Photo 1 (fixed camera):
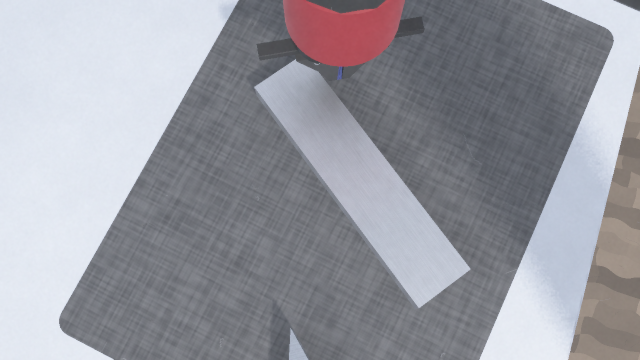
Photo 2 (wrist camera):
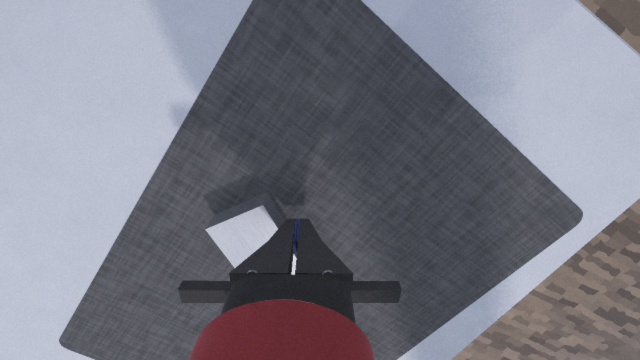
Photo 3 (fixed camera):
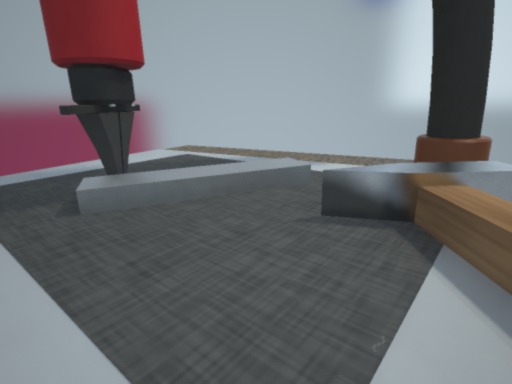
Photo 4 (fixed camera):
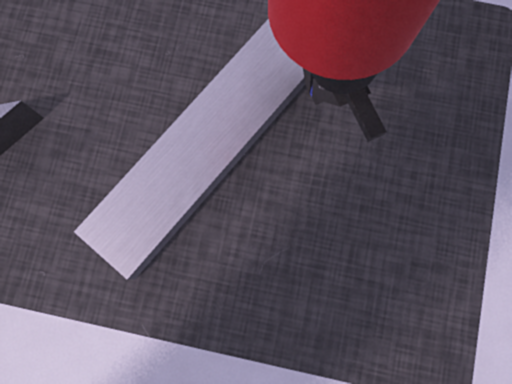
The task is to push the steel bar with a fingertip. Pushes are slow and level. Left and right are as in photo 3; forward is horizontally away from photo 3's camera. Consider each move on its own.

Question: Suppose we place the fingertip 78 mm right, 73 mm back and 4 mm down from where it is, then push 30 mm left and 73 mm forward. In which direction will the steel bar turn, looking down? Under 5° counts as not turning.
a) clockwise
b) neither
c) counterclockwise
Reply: a

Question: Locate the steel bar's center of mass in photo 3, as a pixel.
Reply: (204, 180)

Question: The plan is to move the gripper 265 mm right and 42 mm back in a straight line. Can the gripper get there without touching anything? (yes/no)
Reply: no

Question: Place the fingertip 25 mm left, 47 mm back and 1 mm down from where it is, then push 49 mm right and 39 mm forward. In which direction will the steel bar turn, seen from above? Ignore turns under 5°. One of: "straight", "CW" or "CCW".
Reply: CW
